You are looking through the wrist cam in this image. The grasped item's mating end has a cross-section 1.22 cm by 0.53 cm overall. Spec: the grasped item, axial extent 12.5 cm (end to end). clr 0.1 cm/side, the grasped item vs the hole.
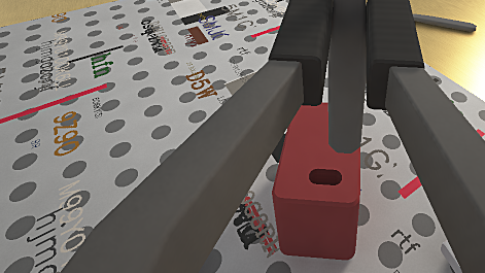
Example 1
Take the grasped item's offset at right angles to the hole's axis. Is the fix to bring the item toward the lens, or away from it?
Away from the lens, 3.3 mm.
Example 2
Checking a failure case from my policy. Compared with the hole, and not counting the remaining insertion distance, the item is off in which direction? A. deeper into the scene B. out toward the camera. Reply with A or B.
B
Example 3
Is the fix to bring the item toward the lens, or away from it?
Away from the lens, 3.3 mm.
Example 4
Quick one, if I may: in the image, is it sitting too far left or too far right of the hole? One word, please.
right
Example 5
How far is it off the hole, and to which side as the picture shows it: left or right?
7.4 mm to the right
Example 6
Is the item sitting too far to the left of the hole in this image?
No
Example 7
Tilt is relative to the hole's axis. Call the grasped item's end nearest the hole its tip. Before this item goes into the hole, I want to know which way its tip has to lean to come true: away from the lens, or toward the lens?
Toward the lens
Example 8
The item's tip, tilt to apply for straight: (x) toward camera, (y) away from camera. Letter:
x
